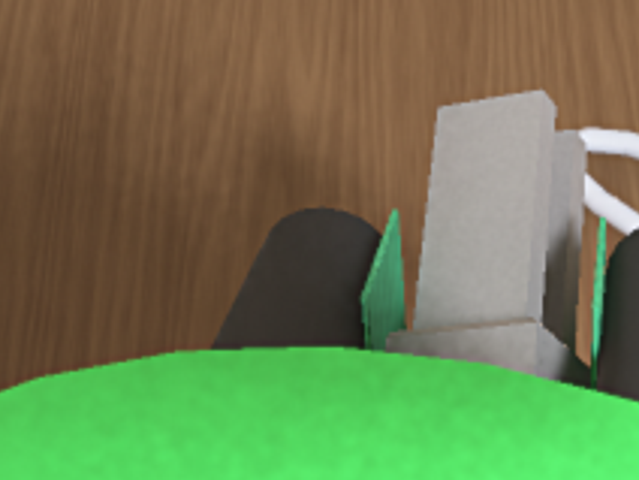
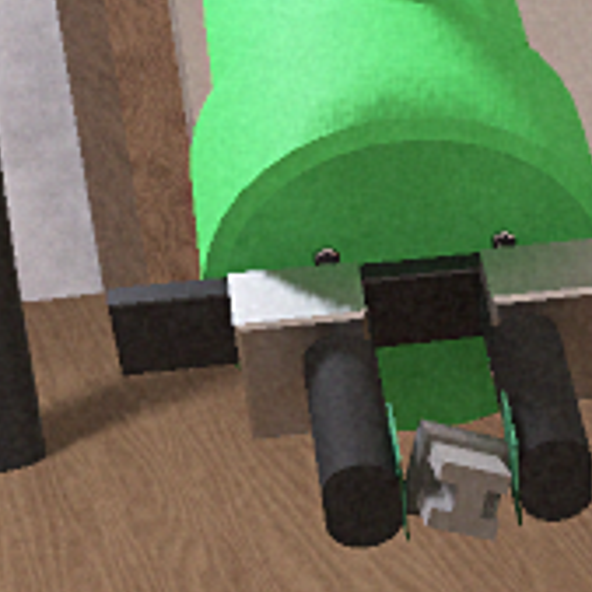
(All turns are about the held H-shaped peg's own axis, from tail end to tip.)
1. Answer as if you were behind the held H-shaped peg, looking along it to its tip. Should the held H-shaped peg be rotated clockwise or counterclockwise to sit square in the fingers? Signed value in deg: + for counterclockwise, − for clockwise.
-21

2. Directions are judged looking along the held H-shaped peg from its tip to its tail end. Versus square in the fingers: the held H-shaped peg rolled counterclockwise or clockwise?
clockwise
